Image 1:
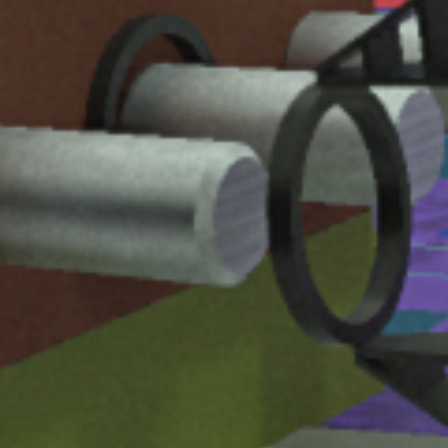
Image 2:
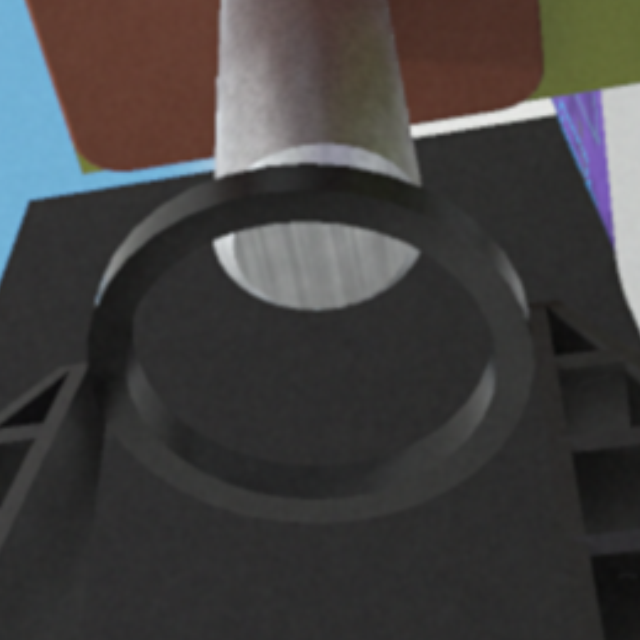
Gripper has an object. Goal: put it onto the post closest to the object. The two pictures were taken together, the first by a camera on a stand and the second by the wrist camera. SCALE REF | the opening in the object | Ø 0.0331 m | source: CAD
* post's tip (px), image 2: [321, 243]

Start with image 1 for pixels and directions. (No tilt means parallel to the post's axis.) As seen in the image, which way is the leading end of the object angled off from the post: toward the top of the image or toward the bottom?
bottom

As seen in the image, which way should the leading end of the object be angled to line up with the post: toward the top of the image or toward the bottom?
top
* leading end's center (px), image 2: [313, 338]
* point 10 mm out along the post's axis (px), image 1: [301, 220]

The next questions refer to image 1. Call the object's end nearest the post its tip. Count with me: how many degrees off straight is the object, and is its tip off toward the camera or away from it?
1.7 degrees, toward the camera.

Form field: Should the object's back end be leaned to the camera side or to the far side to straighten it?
The back end should be leaned 1.7° to the camera side.
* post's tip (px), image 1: [243, 215]

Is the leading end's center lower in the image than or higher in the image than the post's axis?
higher

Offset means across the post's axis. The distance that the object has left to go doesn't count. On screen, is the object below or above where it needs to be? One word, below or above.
above
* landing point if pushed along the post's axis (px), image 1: [246, 205]
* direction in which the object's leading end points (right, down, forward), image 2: [-0.01, -0.50, 0.87]
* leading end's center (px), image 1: [328, 212]
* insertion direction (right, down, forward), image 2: [-0.10, -0.53, 0.84]

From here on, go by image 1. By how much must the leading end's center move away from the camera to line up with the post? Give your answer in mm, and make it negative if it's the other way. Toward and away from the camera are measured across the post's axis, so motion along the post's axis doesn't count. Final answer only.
-0.6

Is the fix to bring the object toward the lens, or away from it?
Toward the lens, 0.6 mm.
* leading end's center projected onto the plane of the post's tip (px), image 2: [307, 238]
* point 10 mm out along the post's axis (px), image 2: [326, 312]

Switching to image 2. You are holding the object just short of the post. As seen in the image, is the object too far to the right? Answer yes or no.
No

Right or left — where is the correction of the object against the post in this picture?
Right

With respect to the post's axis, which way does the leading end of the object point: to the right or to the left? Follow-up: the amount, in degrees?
right, 4.9 deg

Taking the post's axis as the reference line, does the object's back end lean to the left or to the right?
left
